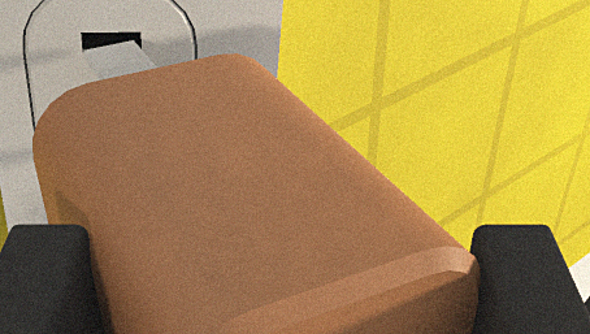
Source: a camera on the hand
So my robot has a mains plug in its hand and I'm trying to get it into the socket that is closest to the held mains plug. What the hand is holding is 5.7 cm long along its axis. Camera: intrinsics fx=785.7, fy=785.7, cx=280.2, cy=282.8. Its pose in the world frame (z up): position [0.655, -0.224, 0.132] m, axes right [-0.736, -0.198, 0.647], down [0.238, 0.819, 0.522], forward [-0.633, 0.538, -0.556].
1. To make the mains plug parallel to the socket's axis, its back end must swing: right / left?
Left

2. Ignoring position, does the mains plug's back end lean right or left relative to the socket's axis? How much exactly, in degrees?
Right, 14.8°

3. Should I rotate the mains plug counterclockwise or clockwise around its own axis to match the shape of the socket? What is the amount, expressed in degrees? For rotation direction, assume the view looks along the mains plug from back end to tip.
Clockwise, 4.5°

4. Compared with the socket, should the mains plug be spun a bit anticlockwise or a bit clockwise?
clockwise

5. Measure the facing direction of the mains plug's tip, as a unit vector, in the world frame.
[-0.22, -0.03, -0.97]

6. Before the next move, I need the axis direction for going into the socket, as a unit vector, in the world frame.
[-0.46, -0.07, -0.89]

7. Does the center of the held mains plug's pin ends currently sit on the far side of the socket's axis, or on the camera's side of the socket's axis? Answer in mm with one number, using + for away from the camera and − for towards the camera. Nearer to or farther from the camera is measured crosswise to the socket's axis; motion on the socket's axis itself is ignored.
0

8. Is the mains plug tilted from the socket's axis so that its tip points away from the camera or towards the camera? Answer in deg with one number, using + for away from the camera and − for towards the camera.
-0.9

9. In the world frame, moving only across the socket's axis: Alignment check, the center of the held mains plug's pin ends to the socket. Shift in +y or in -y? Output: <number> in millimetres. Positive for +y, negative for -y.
0

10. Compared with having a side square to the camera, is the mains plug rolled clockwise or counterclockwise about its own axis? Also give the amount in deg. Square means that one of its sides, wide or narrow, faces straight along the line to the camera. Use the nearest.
Clockwise, 26.1°

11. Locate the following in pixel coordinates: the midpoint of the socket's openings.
[114, 89]

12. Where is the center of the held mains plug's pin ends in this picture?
[115, 96]

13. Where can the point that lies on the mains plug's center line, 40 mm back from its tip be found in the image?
[251, 277]

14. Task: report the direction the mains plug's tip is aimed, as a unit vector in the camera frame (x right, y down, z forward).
[-0.46, -0.59, 0.66]

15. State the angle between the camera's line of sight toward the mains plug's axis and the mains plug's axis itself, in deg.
30.8°

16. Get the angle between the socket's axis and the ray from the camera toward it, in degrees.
25.9°

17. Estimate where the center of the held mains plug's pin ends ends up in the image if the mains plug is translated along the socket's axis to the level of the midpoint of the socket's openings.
[114, 89]

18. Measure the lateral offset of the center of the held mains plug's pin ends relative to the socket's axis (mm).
0 mm
